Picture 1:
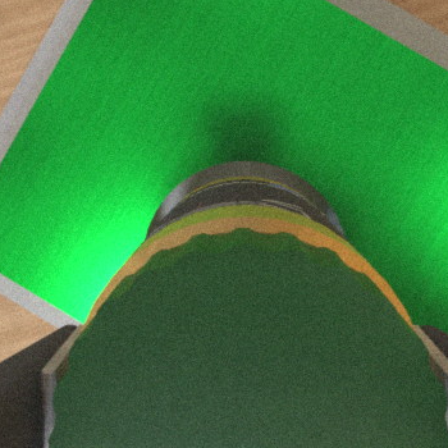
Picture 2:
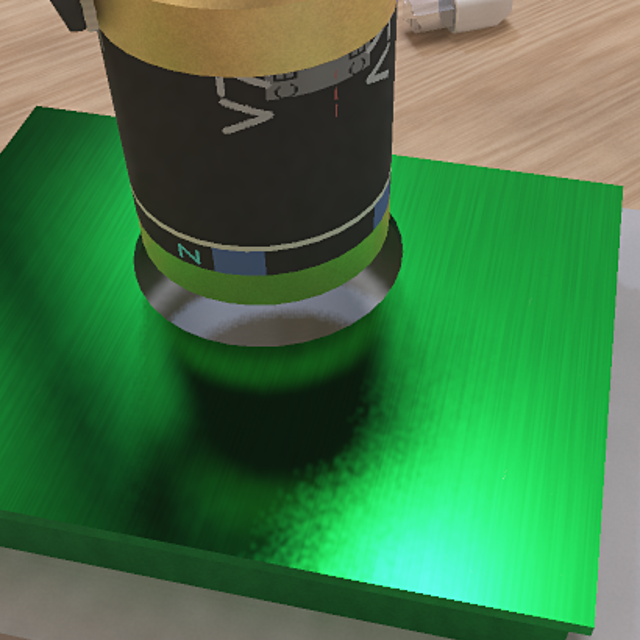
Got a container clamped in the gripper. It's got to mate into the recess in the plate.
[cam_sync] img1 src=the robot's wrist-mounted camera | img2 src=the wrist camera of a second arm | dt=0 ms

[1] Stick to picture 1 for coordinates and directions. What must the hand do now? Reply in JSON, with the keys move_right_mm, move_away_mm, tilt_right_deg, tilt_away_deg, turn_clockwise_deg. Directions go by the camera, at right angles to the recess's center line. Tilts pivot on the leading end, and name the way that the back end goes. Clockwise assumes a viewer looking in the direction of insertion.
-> {"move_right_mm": 0.0, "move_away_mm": -0.4, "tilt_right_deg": 0, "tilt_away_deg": 0, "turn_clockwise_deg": 0}
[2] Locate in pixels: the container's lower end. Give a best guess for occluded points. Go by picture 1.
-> (244, 272)
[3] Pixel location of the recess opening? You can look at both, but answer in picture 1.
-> (244, 264)
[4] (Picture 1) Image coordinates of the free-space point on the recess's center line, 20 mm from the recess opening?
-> (245, 283)
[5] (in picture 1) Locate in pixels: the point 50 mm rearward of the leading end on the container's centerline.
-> (246, 340)
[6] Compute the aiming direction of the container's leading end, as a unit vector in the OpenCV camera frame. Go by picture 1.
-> [0.05, -0.03, 1.00]
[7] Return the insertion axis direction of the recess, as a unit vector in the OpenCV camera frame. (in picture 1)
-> [0.05, -0.02, 1.00]
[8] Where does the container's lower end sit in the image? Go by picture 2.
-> (266, 224)
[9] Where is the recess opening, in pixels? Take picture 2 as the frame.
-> (269, 247)
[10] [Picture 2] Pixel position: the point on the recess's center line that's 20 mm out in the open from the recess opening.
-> (263, 182)
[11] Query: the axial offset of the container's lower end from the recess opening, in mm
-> 7 mm
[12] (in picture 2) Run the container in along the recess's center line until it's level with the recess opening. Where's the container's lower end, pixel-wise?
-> (268, 246)
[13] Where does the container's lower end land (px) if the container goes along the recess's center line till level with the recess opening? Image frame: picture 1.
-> (244, 266)
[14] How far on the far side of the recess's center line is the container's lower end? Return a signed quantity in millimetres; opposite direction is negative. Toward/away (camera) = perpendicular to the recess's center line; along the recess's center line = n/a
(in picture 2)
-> 0
